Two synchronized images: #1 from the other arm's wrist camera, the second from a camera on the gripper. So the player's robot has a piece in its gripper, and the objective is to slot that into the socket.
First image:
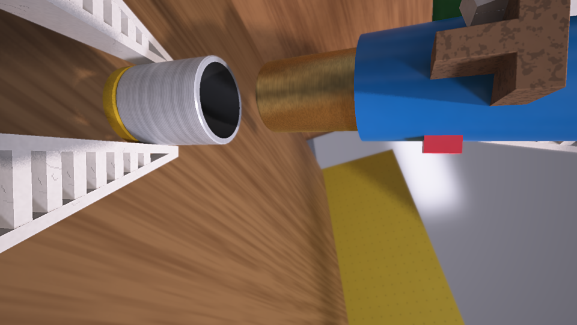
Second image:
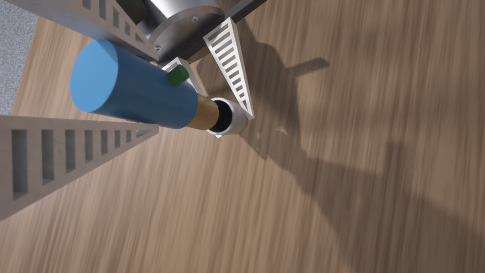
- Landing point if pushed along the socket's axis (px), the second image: (217, 116)

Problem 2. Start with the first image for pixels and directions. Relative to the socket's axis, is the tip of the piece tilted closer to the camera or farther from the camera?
Farther

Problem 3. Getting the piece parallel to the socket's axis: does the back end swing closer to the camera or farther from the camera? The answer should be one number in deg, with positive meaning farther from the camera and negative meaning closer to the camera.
9
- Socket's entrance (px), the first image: (222, 101)
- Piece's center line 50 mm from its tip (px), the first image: (501, 78)
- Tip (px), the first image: (273, 97)
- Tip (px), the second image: (205, 114)
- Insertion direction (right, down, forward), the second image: [0.32, -0.02, 0.95]
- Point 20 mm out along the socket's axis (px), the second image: (202, 114)
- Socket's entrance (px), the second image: (217, 116)
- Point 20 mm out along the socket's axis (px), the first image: (287, 96)
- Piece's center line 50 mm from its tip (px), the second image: (132, 89)

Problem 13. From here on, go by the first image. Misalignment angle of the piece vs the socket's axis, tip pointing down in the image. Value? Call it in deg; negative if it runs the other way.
1
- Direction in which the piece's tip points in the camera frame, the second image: [0.40, 0.10, 0.91]
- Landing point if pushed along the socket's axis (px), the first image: (222, 101)
